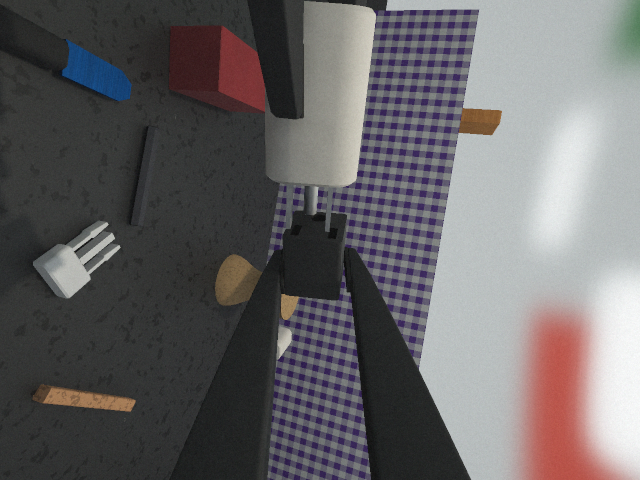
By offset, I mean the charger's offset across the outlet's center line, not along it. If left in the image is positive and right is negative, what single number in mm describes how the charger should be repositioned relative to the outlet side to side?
-2.7 mm

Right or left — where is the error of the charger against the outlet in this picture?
Left

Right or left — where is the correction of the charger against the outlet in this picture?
Right

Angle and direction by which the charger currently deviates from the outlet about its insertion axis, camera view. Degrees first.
7° counterclockwise

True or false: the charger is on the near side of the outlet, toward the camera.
True

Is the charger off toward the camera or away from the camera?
toward the camera

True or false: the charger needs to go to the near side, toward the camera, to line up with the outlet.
False

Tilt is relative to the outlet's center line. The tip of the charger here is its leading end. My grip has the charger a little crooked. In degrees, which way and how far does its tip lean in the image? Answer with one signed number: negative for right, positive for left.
3°

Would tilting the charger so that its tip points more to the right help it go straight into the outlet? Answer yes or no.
yes

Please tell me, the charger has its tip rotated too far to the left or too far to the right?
Too far to the left.
